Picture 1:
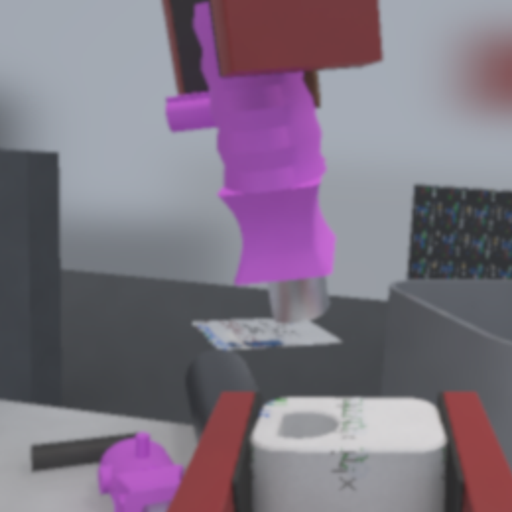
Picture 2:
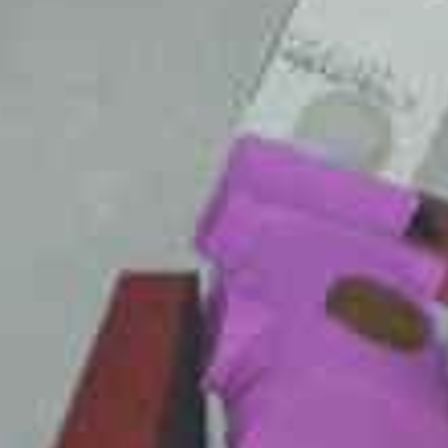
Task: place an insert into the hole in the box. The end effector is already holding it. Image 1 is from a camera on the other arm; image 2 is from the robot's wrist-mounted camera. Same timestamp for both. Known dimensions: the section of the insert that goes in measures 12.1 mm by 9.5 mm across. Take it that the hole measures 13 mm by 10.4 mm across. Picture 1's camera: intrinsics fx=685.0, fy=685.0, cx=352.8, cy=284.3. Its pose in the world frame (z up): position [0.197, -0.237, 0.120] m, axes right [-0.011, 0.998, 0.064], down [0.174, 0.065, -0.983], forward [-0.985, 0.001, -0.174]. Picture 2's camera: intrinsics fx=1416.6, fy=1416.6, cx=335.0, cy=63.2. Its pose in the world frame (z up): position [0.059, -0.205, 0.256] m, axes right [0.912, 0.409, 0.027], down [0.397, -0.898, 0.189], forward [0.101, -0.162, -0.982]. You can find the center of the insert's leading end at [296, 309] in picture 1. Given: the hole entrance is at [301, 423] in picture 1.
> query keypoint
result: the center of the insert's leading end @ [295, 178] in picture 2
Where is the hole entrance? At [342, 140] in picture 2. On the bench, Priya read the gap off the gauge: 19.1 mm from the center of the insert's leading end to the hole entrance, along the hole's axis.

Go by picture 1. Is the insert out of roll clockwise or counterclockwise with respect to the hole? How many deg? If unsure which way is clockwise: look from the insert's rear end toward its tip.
0 degrees
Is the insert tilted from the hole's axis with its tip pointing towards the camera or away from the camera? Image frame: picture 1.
away
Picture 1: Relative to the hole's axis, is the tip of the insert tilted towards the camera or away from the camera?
away
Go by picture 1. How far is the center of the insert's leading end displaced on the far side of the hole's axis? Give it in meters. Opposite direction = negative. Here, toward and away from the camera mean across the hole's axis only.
0.0058
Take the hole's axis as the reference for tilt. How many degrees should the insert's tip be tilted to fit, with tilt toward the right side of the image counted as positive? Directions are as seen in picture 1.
-7°
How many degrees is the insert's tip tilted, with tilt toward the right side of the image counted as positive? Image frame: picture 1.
7°
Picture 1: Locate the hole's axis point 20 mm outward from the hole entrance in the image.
[300, 311]
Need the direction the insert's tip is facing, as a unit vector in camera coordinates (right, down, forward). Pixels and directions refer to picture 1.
[0.11, 0.93, 0.36]
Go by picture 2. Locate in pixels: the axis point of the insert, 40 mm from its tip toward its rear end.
[341, 387]
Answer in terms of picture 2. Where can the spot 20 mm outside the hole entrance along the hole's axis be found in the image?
[343, 190]
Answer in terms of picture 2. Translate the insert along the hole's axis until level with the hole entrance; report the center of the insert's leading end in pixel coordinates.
[299, 131]
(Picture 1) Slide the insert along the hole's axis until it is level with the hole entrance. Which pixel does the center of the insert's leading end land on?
[297, 411]
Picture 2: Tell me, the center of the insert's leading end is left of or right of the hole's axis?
left
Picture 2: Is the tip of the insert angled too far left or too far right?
Too far left
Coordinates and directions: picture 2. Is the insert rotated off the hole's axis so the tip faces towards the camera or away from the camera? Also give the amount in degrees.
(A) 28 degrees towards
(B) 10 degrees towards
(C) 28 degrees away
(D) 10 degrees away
B
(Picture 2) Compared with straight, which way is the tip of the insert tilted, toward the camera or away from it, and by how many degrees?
Toward the camera, 10°
